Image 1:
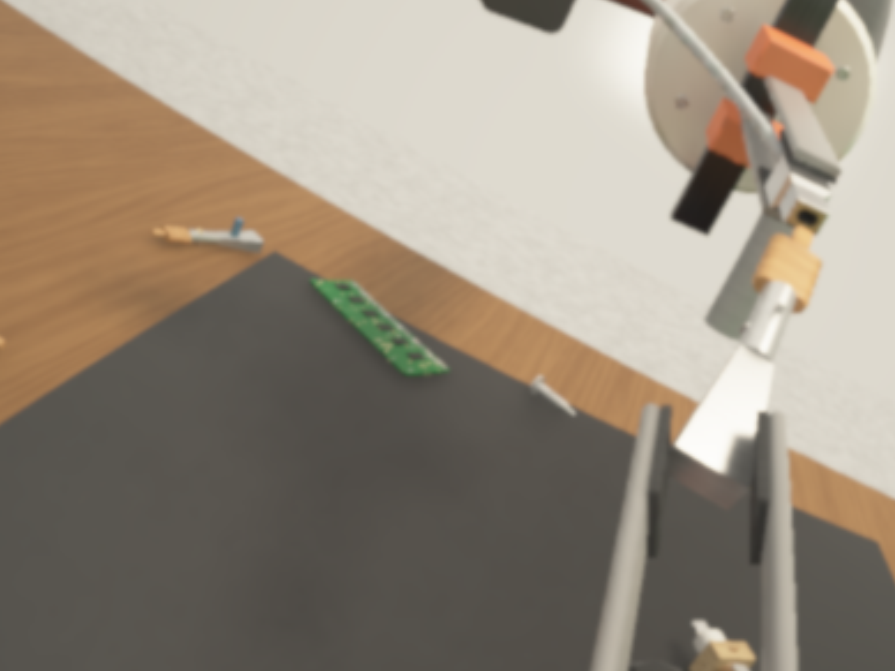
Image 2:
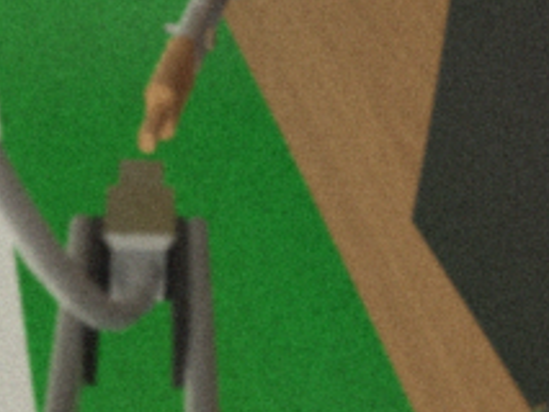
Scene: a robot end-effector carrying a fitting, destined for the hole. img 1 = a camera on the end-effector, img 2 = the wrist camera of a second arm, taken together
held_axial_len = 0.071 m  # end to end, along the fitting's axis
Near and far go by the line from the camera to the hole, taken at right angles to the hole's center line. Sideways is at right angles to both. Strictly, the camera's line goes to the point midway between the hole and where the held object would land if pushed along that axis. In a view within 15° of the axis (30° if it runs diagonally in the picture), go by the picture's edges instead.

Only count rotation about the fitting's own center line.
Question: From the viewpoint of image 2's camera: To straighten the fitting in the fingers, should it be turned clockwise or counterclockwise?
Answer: Clockwise
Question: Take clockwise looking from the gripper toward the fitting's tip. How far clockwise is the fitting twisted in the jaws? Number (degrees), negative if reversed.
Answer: +25
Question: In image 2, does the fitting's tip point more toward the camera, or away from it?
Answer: Toward
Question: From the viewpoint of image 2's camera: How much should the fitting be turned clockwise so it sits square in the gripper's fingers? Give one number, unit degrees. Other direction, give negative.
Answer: +25
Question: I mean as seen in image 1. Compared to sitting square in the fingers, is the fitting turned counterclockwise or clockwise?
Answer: Clockwise
